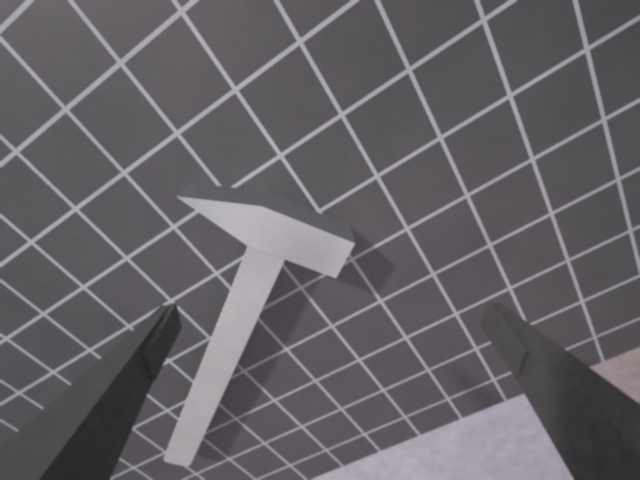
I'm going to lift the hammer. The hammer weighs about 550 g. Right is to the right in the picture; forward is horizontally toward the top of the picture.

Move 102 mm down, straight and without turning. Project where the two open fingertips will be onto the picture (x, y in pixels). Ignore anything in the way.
(240, 203) and (404, 203)

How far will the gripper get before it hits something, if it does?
About 98 mm

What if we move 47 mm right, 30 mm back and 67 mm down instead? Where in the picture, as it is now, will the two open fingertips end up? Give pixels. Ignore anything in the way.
(322, 278) and (500, 278)

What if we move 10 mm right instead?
(210, 314) and (512, 312)

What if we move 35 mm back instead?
(197, 392) and (462, 389)

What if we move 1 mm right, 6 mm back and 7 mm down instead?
(193, 315) and (471, 314)
